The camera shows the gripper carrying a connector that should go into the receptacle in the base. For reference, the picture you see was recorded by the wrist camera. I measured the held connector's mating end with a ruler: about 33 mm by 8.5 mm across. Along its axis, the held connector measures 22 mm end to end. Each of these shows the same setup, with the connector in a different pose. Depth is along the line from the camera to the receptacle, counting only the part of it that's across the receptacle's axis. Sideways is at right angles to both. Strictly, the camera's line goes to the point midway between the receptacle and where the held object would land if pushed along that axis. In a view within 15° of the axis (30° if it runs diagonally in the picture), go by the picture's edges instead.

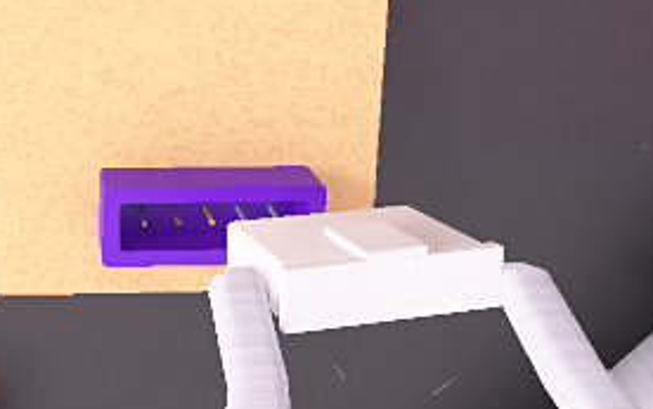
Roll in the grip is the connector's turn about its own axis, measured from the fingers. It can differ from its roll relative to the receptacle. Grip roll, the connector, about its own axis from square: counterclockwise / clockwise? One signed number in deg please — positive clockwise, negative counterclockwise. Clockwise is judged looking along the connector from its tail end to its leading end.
-1
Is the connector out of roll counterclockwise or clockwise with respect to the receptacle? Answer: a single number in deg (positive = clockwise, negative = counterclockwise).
0
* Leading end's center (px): (319, 238)

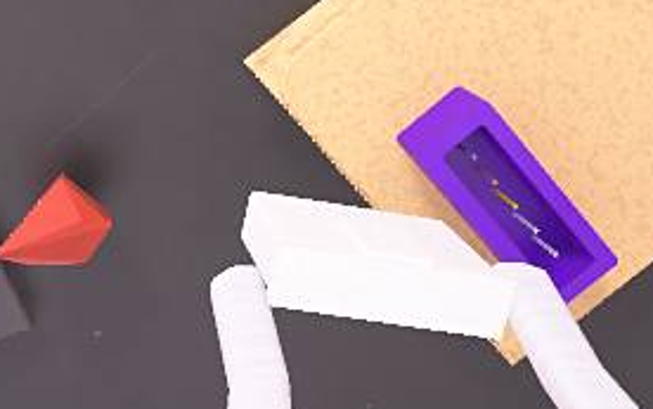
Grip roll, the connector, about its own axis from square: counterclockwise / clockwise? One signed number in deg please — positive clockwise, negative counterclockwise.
10
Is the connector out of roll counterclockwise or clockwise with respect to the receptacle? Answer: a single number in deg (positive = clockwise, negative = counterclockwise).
-38
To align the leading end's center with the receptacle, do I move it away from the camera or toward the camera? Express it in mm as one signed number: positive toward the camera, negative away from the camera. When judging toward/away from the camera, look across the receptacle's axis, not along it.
-21
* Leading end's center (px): (342, 229)

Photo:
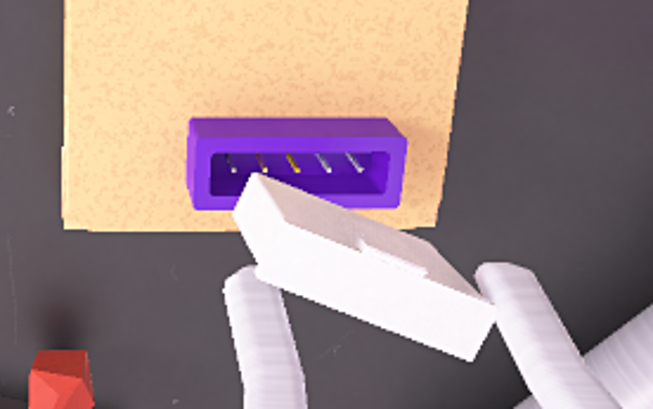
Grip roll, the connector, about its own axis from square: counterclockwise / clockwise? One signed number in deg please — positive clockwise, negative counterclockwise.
23
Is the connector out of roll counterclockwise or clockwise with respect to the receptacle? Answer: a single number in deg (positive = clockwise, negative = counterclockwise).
23
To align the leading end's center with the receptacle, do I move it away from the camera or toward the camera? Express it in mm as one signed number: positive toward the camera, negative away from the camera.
0
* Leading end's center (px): (331, 229)

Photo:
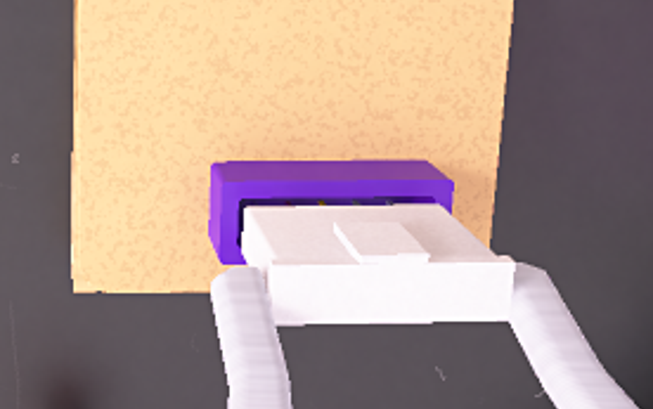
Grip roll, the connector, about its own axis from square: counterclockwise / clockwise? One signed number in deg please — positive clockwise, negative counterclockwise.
0
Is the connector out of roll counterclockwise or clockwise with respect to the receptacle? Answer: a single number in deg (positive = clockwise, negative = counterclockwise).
0
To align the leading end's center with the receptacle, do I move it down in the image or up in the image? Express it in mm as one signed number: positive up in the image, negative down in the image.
0
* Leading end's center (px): (341, 229)

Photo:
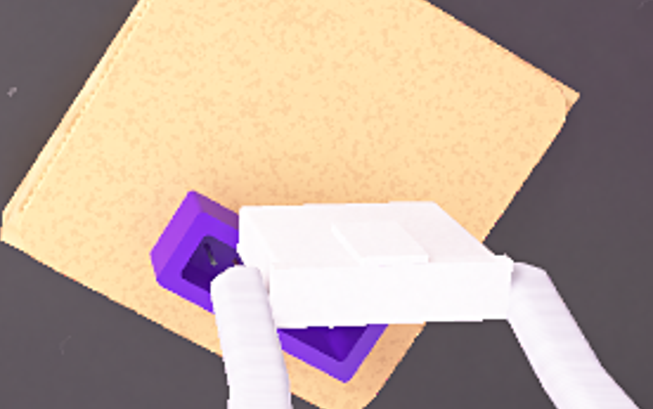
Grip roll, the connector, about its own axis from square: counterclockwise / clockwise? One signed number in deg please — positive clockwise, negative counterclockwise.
0
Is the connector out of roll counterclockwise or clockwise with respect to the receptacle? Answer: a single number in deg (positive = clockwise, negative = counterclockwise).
-30
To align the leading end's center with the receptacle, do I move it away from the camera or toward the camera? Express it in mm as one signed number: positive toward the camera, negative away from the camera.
-7
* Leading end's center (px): (336, 227)

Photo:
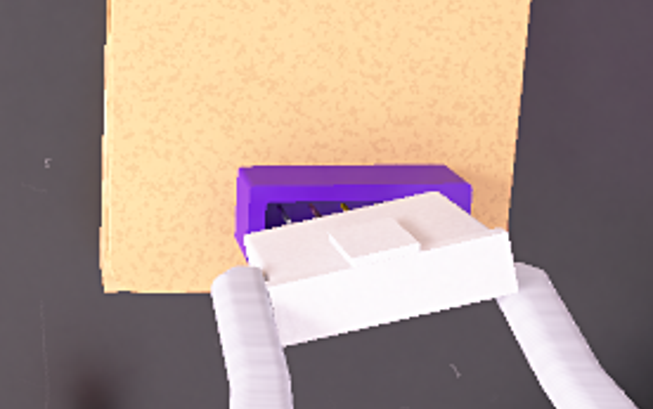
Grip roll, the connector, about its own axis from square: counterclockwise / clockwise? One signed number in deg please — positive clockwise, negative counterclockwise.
-13
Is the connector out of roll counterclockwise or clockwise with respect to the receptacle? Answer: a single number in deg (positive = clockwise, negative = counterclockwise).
-13
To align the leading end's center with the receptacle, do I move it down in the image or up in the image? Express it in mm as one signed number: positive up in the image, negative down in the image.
-2
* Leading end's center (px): (345, 236)

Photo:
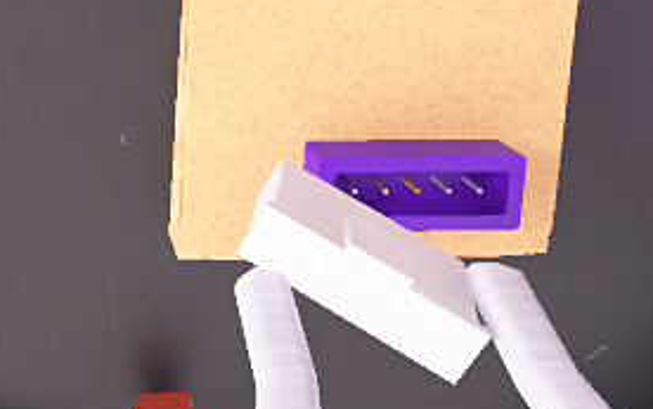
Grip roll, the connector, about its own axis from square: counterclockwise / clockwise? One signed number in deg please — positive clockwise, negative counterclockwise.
26
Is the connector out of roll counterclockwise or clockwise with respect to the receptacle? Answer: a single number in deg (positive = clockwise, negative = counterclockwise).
26
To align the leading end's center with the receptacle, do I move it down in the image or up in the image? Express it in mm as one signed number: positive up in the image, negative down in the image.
-2
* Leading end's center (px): (359, 228)

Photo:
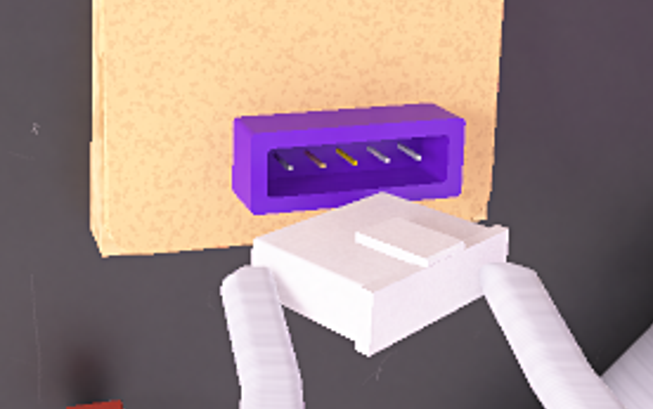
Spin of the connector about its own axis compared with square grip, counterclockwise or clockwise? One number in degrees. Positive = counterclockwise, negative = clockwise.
0
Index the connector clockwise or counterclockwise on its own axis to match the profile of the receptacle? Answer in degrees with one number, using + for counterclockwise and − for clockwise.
2
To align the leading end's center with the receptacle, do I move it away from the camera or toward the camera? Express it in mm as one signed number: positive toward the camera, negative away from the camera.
-4
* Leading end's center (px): (320, 237)
